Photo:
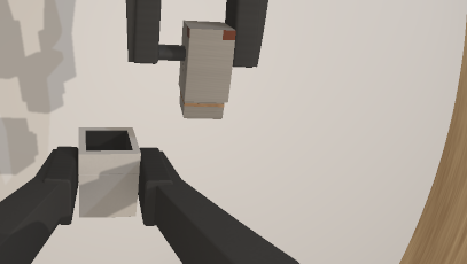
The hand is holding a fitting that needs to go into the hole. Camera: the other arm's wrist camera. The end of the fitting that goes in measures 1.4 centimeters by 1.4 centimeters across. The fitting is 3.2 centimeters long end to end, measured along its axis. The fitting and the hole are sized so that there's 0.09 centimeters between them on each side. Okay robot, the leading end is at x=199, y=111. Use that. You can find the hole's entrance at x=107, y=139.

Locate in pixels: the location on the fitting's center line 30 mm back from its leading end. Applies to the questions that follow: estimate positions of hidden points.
x=207, y=30
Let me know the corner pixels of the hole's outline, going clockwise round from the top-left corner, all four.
x=86, y=130, x=126, y=130, x=132, y=149, x=86, y=150
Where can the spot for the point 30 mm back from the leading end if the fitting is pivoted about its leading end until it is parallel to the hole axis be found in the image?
x=207, y=30
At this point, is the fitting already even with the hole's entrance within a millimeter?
No
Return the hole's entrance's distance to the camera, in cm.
13.3 cm
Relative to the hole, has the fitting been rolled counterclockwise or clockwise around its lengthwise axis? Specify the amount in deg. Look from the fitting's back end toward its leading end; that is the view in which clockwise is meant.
Clockwise, 9°
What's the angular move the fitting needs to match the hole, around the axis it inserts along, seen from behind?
9 degrees counterclockwise
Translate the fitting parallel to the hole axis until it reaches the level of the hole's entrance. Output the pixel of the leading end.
x=196, y=140
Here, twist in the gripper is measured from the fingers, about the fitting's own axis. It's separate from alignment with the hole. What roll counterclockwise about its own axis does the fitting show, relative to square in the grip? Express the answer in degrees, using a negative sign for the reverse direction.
0
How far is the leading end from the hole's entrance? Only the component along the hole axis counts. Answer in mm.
11.8 mm
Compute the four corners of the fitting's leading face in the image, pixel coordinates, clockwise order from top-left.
x=180, y=104, x=214, y=105, x=221, y=119, x=183, y=118
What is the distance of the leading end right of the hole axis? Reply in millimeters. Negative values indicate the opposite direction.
+32.8
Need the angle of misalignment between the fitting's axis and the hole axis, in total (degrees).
0°
